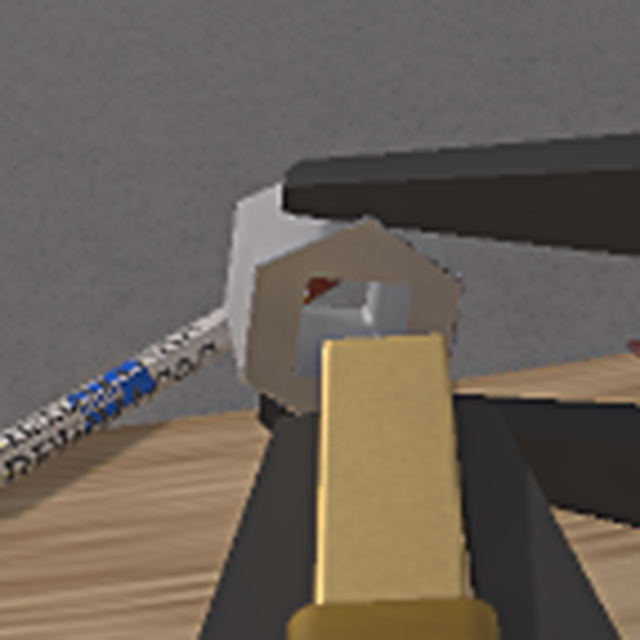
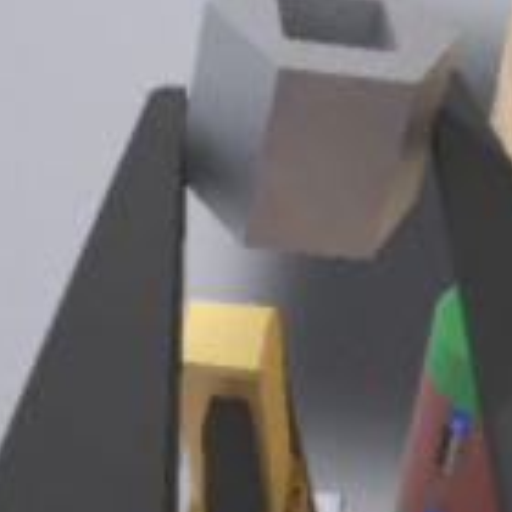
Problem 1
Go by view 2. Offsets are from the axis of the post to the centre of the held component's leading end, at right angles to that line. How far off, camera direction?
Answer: 2.1 mm too far from the camera.
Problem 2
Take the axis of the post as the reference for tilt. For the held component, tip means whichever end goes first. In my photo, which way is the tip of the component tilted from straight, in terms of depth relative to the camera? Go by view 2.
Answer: Toward the camera
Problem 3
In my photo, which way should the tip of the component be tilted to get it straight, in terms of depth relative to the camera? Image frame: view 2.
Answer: Away from the camera
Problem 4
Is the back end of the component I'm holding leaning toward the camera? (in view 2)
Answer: No.
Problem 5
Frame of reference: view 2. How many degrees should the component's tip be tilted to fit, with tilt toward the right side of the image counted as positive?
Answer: 13.1°
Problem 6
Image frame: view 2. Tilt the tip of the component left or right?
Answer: Right
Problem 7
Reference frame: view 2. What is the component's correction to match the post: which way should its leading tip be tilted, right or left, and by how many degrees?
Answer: Right, 13.1 degrees
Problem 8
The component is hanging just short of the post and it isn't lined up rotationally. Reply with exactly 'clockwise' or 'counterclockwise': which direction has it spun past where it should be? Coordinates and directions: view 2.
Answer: counterclockwise
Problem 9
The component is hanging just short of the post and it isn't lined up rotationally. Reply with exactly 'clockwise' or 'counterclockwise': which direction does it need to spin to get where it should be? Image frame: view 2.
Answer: clockwise
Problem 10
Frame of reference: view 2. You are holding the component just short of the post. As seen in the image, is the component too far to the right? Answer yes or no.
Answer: Yes
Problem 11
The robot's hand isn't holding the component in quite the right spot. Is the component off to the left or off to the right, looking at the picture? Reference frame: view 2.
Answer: It's off to the right.
